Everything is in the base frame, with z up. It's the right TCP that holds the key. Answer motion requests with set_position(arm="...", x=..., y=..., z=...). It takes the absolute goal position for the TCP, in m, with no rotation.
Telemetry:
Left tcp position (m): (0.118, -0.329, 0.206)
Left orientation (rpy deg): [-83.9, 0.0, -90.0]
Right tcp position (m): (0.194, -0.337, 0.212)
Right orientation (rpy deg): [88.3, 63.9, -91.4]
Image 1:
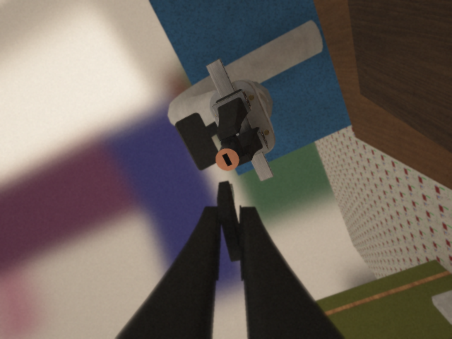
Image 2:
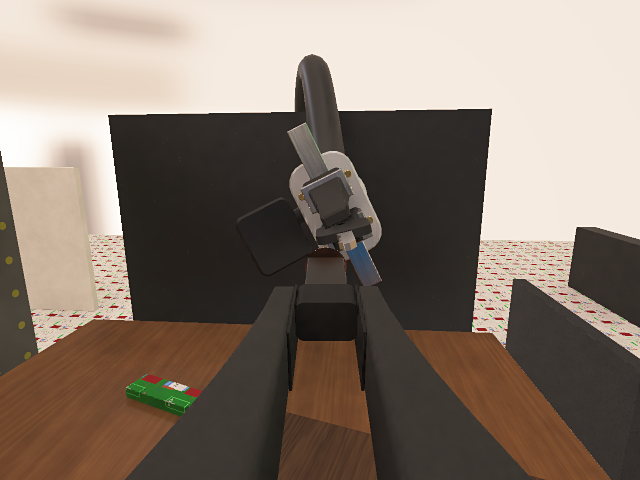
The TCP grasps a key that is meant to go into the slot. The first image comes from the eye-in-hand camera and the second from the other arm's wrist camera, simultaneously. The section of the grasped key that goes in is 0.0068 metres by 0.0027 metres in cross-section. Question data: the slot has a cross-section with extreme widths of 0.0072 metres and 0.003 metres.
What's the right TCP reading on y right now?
-0.337 m
